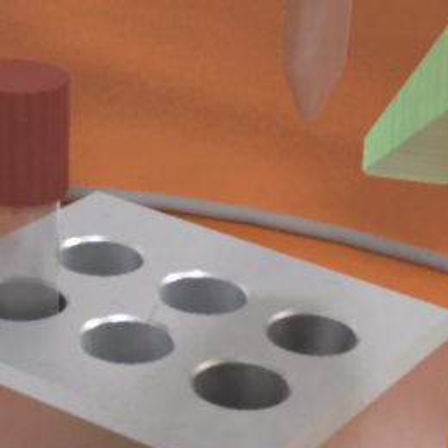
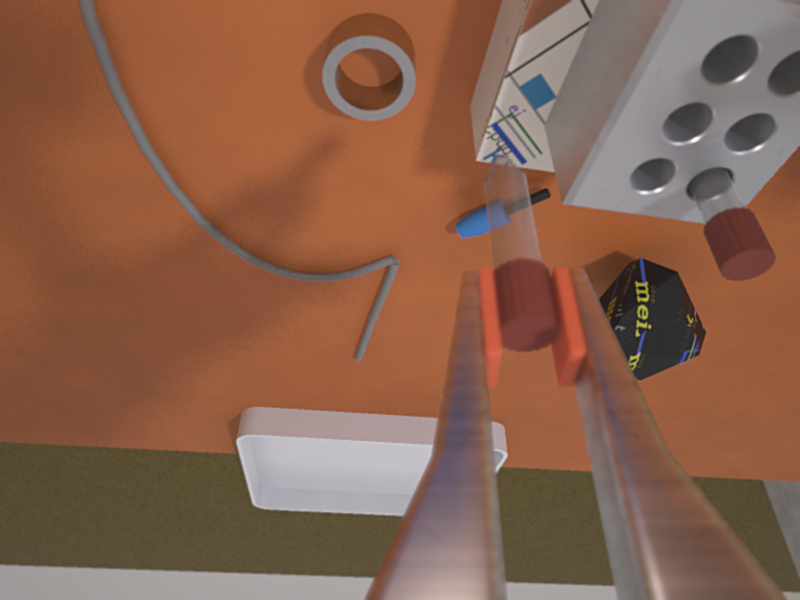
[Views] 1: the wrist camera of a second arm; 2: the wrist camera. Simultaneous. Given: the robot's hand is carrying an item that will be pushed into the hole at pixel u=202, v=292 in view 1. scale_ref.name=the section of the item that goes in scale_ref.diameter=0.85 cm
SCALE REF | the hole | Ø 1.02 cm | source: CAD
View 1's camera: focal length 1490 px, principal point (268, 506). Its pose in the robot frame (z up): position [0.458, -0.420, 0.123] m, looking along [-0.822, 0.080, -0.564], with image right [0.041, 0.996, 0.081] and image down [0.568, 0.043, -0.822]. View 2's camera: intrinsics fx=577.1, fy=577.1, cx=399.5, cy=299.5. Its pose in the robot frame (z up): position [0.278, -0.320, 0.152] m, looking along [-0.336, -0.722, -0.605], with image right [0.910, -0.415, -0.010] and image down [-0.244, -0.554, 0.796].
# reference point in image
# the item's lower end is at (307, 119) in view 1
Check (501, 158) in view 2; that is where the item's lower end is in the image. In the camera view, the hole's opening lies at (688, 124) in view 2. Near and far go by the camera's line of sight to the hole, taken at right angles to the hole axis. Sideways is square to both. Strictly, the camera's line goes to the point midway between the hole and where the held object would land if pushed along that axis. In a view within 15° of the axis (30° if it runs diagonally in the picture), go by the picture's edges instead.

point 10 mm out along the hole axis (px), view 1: (207, 212)
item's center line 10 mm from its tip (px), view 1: (314, 45)
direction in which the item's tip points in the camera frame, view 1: [-0.08, 0.82, 0.57]
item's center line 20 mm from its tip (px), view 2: (511, 225)
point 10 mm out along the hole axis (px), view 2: (702, 154)
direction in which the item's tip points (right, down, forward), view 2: [0.01, -0.80, 0.60]
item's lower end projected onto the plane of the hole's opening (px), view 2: (498, 135)
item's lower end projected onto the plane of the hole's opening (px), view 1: (301, 172)

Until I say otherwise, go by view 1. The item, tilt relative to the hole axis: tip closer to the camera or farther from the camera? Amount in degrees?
0°

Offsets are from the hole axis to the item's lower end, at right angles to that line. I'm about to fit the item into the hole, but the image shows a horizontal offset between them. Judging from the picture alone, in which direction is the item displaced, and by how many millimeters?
Right, 11.2 mm.

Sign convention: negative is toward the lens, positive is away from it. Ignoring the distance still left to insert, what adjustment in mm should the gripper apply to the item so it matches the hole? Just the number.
-39.2
